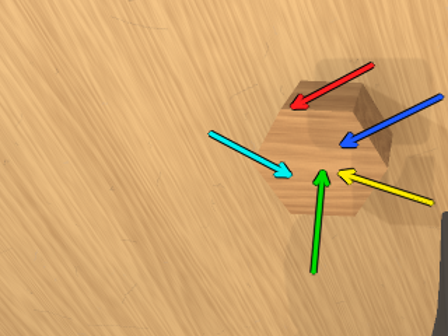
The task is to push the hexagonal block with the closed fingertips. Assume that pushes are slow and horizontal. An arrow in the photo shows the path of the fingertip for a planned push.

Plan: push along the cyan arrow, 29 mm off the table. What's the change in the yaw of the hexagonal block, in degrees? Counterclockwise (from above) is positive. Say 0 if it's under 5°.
25

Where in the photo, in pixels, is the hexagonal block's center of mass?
[327, 147]

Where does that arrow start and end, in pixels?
From [210, 133] to [288, 174]
